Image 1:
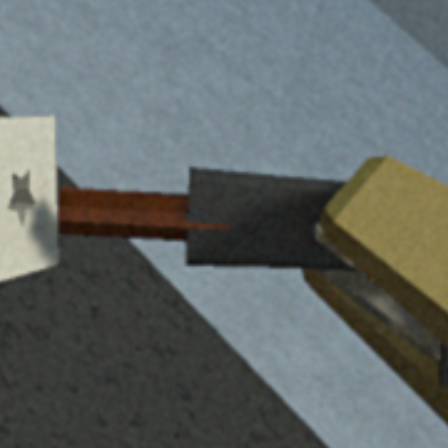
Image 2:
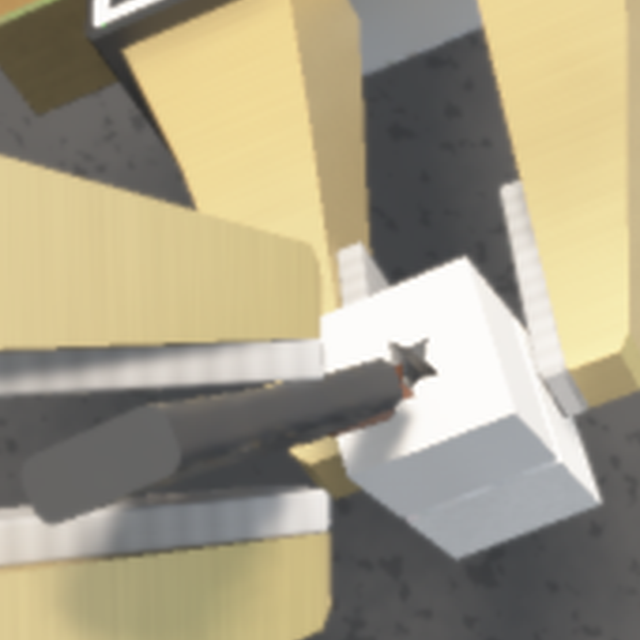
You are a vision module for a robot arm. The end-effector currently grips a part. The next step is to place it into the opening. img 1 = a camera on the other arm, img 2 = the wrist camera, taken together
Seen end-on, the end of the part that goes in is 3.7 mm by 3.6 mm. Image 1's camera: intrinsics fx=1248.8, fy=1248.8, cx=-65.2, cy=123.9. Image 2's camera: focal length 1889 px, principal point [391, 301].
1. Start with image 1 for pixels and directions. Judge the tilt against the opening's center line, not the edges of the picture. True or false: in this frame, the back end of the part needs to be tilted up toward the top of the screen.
True
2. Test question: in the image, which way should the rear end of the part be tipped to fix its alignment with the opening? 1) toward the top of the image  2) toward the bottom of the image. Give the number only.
1
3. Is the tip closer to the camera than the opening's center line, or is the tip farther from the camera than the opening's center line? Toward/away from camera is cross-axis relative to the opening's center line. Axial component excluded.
farther
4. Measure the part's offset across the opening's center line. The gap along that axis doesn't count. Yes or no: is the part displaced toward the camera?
No
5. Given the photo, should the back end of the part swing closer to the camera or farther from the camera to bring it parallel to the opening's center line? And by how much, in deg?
22.8° closer
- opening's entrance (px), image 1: [21, 196]
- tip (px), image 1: [59, 208]
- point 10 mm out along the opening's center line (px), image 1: [144, 198]
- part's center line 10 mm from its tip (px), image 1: [192, 216]
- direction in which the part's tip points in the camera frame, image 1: [-0.98, -0.05, 0.17]
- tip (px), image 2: [389, 389]
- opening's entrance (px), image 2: [407, 366]
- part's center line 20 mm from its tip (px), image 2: [286, 416]
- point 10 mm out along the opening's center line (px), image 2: [353, 313]
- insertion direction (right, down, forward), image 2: [0.34, 0.35, 0.87]
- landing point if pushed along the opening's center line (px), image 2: [400, 399]
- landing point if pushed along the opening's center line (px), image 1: [34, 208]
